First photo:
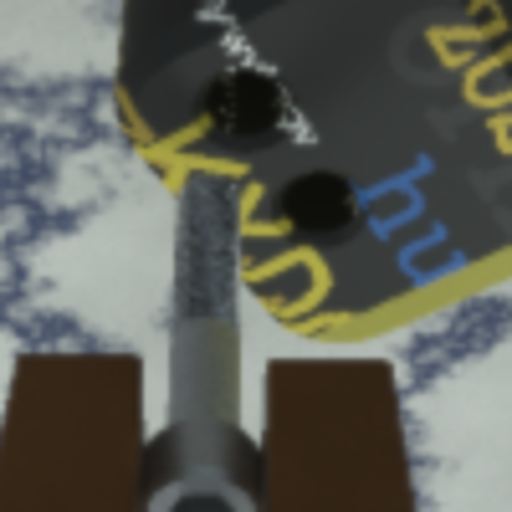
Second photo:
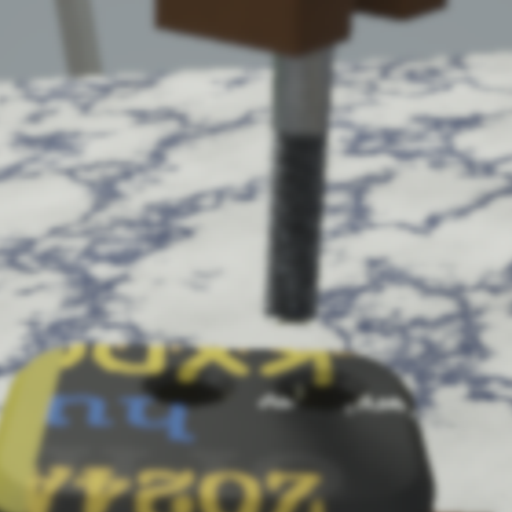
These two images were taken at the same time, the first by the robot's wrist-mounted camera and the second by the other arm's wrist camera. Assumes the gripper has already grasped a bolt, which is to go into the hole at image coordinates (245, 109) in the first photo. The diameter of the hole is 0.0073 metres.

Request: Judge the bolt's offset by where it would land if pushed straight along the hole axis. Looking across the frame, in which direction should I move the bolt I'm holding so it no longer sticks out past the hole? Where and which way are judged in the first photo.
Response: To the right.
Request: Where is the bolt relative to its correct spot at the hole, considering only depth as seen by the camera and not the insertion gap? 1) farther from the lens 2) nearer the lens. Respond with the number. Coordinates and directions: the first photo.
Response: 1
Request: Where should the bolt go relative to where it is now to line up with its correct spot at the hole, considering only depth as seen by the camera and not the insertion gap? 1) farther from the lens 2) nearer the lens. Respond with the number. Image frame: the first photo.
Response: 2
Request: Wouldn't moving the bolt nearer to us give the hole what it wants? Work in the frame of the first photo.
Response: Yes
